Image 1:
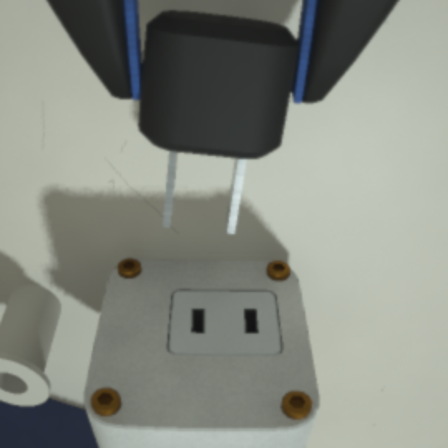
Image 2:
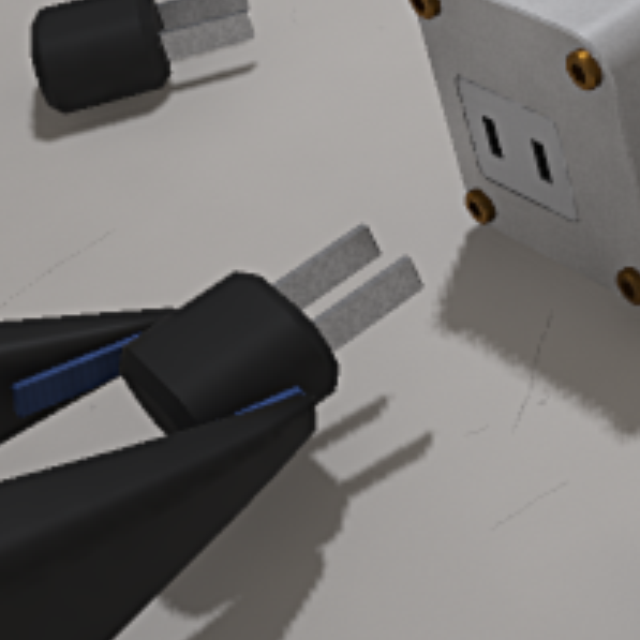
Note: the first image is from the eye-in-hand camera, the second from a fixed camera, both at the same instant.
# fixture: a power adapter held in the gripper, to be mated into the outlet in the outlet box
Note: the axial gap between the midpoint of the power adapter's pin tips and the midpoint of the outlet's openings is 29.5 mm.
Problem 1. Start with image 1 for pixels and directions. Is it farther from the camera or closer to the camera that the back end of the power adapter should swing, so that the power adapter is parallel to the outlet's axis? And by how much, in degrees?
closer, 7°

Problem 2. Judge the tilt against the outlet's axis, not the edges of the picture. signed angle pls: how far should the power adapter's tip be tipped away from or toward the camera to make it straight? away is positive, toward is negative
+7°

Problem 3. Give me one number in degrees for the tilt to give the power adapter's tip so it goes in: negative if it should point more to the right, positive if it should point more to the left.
-6°

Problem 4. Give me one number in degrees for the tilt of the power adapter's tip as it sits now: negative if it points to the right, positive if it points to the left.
+6°

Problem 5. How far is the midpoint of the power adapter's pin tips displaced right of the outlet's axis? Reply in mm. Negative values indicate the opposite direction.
-6.1
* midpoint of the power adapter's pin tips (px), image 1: x=198, y=223
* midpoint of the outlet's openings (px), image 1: x=224, y=320
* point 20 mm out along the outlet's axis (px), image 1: x=227, y=258
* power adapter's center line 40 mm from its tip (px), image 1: x=224, y=23
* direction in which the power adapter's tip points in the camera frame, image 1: [-0.13, 0.88, 0.45]
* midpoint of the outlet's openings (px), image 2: x=516, y=149
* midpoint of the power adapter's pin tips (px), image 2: x=394, y=254
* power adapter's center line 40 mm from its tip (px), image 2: x=164, y=414
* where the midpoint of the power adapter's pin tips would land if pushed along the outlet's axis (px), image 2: x=540, y=159
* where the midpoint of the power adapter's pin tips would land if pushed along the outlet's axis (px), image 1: x=199, y=321
